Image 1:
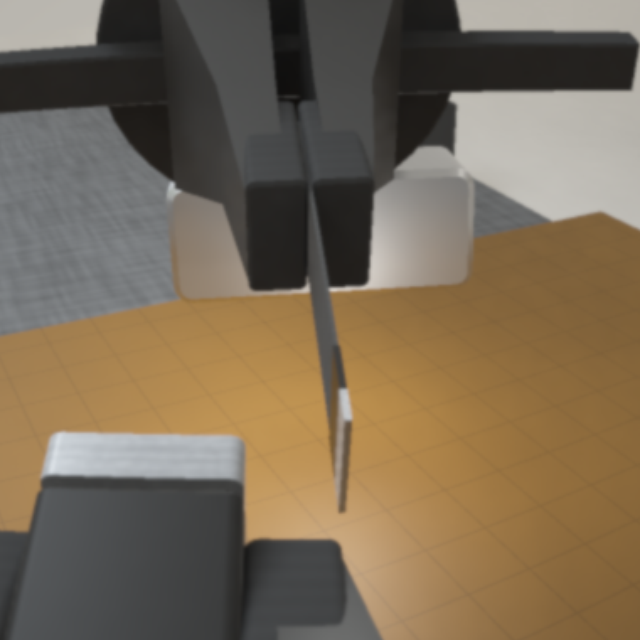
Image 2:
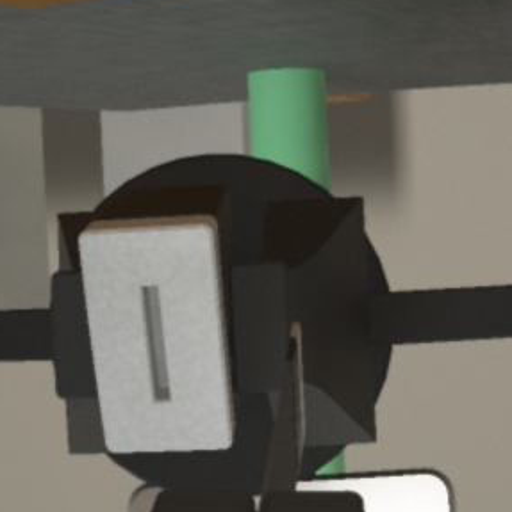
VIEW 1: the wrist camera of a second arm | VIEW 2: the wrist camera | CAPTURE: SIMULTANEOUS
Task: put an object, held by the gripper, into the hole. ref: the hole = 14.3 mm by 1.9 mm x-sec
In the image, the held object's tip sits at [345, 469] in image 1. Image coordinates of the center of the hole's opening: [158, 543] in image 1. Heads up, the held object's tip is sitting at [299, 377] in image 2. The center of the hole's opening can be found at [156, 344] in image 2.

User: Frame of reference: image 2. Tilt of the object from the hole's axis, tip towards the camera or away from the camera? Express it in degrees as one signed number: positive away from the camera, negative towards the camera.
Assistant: -3.3
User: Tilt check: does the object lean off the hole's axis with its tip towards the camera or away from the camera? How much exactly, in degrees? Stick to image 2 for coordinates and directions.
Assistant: towards, 3.3°
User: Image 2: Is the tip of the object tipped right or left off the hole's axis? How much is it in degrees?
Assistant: right, 2.2°
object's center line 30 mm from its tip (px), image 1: [315, 272]
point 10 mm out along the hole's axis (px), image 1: [166, 463]
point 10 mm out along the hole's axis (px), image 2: [142, 377]
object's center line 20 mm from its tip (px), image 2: [284, 469]
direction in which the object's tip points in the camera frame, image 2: [0.02, -0.30, 0.95]
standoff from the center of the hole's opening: 7.6 mm
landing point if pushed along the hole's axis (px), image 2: [300, 353]
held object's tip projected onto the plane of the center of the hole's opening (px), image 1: [349, 531]
